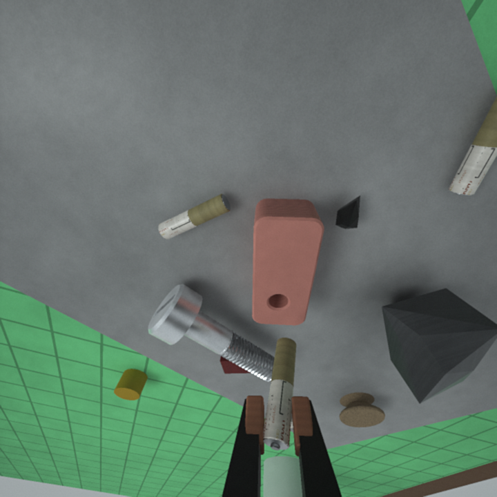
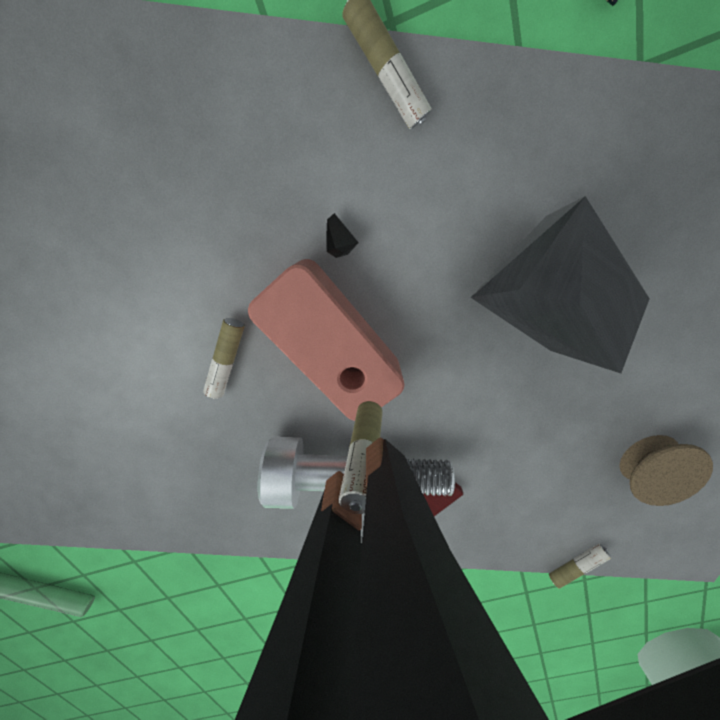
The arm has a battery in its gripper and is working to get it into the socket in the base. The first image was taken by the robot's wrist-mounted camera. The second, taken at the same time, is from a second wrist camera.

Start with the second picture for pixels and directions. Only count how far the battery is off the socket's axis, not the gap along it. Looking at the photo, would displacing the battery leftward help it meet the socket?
Yes
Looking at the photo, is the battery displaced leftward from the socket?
No
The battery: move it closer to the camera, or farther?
Closer
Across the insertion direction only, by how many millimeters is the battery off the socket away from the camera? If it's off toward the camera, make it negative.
+3.3 mm
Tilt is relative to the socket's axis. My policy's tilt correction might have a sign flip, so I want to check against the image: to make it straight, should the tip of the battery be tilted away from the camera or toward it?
The tip should be tilted away from the camera.
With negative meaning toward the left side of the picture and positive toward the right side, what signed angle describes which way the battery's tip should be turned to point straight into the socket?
-7°
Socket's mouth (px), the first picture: [278, 302]
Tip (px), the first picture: [286, 343]
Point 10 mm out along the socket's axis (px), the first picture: [279, 315]
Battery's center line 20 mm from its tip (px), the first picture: [282, 380]
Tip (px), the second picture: [370, 410]
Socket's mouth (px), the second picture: [352, 379]
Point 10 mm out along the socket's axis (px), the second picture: [351, 389]
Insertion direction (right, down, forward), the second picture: [-0.01, -0.39, 0.92]
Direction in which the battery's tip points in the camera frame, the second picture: [0.11, -0.50, 0.86]
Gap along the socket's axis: 22.1 mm
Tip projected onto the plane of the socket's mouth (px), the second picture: [368, 386]
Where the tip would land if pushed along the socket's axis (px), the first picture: [283, 311]
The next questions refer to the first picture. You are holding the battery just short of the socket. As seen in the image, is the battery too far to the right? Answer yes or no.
Yes
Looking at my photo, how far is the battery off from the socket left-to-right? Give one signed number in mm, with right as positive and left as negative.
+2.9 mm
